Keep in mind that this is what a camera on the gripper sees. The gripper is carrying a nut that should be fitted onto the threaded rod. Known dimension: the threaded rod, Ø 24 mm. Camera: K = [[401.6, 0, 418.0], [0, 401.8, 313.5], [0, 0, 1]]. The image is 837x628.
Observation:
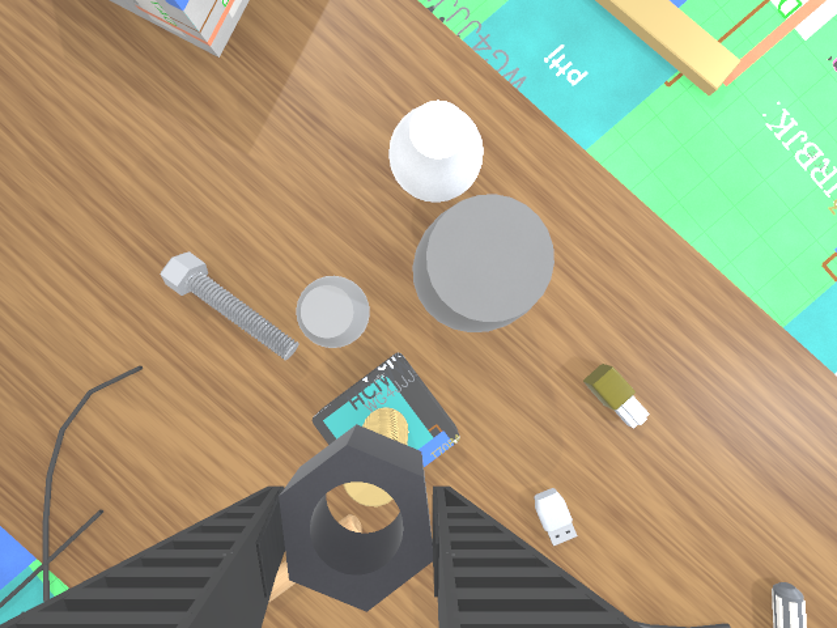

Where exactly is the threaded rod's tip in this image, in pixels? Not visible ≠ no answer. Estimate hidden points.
[372, 476]
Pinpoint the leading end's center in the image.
[365, 494]
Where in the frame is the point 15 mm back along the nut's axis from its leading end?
[359, 518]
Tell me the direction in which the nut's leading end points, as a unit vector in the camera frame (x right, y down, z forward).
[-0.02, 0.00, 1.00]
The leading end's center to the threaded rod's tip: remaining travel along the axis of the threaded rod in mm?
21.7 mm
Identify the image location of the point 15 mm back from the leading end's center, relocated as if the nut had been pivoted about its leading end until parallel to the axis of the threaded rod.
[358, 518]
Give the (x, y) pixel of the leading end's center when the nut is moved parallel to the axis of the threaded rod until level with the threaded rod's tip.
[373, 467]
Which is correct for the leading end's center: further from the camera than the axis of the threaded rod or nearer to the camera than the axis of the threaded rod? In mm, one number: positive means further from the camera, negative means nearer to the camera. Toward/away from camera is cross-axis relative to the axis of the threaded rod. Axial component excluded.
-3.0
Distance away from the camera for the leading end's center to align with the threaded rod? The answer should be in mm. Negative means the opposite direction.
3.0
